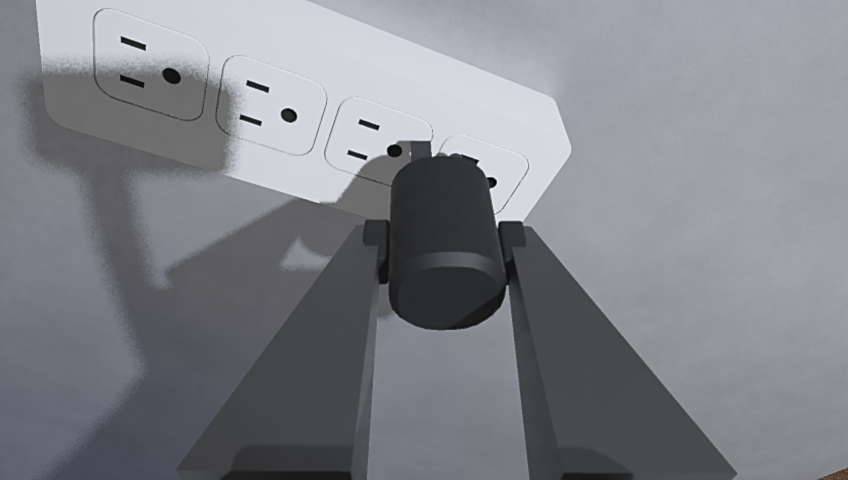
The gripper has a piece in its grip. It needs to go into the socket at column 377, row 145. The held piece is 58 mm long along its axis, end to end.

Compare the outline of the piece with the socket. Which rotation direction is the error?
Counterclockwise
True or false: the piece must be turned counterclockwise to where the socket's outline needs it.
False
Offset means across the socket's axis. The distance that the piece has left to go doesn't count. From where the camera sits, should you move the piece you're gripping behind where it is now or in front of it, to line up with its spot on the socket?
Behind
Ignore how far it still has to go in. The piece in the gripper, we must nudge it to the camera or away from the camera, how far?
Away from the camera, 1.9 mm.
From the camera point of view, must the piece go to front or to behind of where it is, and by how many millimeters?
To behind, 1.9 mm
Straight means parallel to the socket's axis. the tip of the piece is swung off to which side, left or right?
left
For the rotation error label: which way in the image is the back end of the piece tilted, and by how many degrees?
Right, 2°
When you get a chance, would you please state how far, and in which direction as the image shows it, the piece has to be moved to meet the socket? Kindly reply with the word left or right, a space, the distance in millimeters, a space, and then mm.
left 19.4 mm
